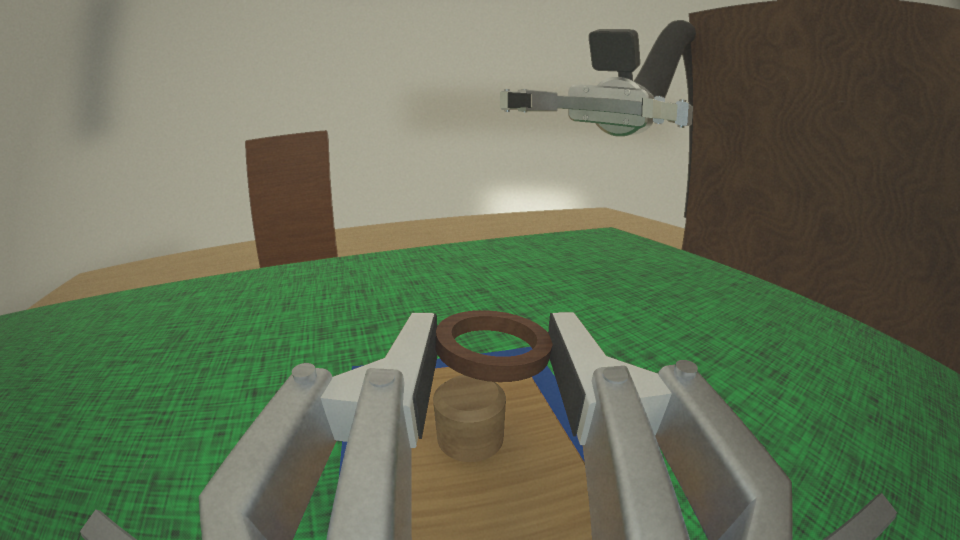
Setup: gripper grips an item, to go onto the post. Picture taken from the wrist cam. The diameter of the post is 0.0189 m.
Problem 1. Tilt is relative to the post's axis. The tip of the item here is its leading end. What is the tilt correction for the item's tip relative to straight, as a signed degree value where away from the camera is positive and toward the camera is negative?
+2.6°
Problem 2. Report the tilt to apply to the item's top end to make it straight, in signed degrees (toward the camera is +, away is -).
+2.6°
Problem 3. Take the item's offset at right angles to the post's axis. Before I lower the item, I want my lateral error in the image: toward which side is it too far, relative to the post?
The right.
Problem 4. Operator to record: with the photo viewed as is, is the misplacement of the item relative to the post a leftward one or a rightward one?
Rightward
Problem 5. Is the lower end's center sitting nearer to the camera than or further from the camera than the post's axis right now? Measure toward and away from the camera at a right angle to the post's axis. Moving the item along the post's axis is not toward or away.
further
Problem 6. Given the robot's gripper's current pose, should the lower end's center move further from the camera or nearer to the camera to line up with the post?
nearer
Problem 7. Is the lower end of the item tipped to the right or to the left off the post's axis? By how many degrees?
5.5° left
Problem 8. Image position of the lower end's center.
(492, 349)
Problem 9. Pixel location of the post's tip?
(469, 391)
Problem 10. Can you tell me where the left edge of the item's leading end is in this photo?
(435, 344)
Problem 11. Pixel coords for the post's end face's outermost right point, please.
(498, 391)
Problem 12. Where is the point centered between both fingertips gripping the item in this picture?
(493, 332)
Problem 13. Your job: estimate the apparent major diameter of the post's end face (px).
58
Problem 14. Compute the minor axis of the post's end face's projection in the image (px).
36
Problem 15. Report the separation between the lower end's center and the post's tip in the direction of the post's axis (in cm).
1.0
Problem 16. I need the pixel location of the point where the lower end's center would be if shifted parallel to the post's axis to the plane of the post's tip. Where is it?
(491, 382)
